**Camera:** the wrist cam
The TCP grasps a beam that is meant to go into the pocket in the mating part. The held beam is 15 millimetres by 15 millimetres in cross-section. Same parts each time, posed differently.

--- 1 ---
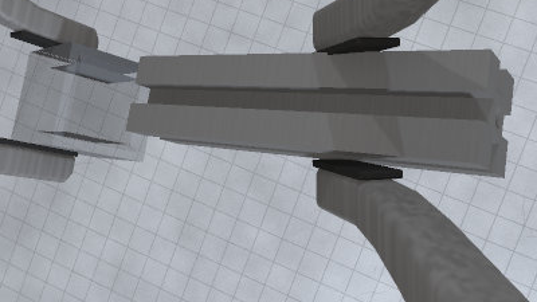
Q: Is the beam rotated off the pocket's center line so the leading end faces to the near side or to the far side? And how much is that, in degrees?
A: Near side, 12°

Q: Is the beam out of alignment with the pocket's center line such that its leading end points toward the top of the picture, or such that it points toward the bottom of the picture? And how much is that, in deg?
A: Up, 4°

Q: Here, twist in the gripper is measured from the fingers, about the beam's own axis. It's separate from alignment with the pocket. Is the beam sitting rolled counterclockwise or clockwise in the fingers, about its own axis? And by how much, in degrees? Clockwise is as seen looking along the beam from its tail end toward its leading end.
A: Clockwise, 13°
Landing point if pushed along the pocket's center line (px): (101, 104)
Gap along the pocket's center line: 25.4 mm

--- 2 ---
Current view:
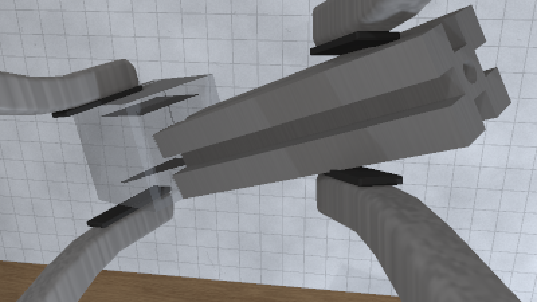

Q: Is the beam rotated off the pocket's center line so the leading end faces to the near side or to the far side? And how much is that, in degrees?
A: Far side, 3°

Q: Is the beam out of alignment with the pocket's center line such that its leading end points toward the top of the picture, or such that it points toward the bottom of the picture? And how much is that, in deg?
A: Down, 11°

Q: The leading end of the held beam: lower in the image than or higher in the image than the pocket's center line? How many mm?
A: Lower, 2.6 mm

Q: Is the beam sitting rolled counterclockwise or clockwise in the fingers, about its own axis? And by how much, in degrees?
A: Counterclockwise, 21°
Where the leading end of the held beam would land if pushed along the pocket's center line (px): (183, 151)
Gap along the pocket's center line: 3.8 mm

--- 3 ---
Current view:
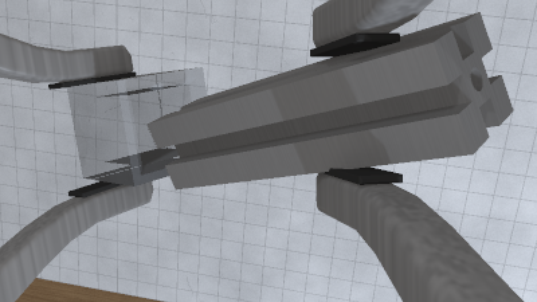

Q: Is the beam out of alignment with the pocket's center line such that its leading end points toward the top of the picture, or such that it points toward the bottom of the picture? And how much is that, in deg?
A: Down, 9°

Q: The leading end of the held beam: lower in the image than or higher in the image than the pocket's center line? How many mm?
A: Lower, 4.2 mm

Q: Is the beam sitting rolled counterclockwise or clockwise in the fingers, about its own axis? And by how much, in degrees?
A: Counterclockwise, 21°
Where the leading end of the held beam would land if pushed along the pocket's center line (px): (155, 141)
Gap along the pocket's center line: 12.8 mm

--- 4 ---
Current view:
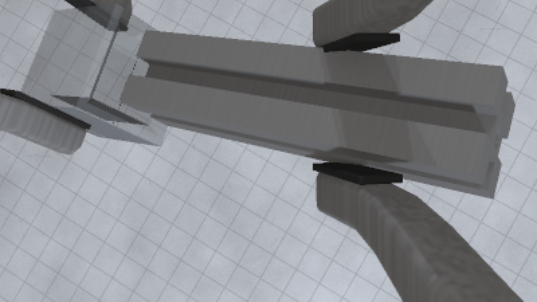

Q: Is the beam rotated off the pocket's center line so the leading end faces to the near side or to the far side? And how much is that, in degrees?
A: Near side, 8°

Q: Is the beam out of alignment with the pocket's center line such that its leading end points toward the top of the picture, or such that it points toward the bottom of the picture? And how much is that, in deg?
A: Up, 6°

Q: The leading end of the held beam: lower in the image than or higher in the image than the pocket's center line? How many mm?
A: Lower, 0.2 mm

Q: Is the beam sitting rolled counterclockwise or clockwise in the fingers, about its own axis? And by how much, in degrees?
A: Clockwise, 20°
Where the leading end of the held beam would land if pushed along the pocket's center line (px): (121, 78)
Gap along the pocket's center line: 12.1 mm

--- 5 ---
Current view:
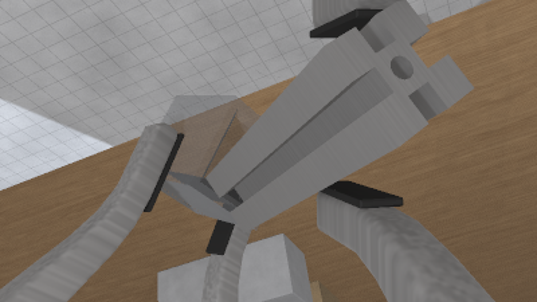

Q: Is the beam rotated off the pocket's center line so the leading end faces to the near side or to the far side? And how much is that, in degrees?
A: Far side, 26°

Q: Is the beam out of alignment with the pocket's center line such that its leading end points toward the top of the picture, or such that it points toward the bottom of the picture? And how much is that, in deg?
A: Down, 17°

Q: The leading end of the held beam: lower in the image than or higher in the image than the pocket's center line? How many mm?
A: Lower, 5.2 mm

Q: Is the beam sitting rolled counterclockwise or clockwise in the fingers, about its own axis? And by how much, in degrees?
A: Counterclockwise, 29°
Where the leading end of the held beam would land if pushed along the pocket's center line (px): (230, 183)
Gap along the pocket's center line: 7.2 mm

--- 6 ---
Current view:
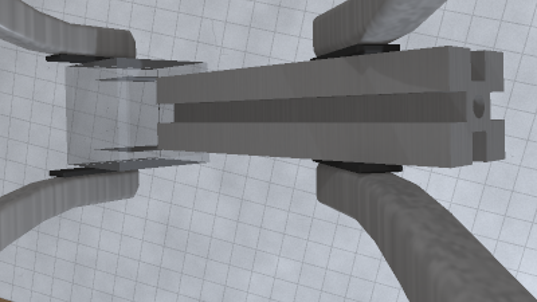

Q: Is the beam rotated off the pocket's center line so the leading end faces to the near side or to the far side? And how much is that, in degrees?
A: 0°

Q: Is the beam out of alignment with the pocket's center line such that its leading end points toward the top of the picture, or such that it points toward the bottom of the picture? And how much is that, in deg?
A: 0°

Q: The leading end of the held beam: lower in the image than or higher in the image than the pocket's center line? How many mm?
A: 0.0 mm

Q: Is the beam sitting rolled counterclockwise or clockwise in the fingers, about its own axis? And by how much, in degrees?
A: 0°
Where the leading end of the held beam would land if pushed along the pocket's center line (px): (166, 113)
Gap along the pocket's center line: 7.9 mm

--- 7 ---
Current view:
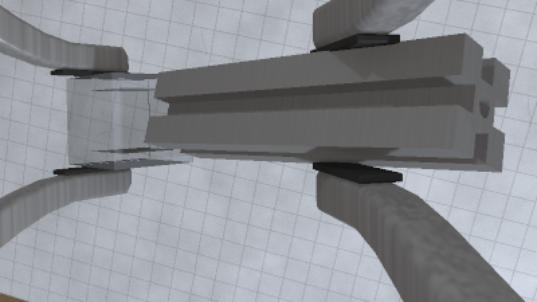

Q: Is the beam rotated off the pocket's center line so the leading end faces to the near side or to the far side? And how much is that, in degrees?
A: Near side, 2°

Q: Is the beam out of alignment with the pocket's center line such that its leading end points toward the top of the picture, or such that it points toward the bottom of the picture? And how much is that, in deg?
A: Down, 1°

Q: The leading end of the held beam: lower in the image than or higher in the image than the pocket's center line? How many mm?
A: Higher, 0.7 mm

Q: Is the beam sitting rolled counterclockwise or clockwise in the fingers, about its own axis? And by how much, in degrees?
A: Clockwise, 16°
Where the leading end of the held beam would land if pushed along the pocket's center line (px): (117, 117)
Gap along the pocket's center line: 26.9 mm

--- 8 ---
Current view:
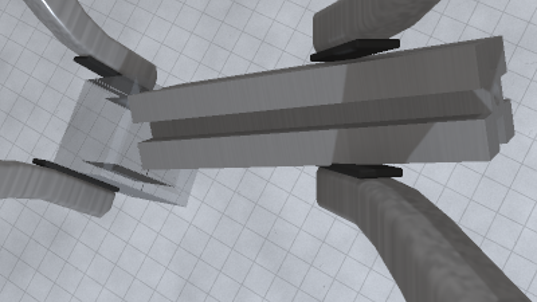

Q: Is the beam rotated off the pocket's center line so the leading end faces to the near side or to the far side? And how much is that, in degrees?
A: Near side, 11°

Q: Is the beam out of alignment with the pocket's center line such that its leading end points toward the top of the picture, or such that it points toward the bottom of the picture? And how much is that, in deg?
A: Down, 4°

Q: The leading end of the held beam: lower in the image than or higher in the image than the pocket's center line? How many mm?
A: Higher, 3.8 mm

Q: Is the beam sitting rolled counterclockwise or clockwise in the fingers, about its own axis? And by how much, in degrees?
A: Counterclockwise, 10°
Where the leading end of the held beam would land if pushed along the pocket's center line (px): (130, 124)
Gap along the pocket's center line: 12.8 mm
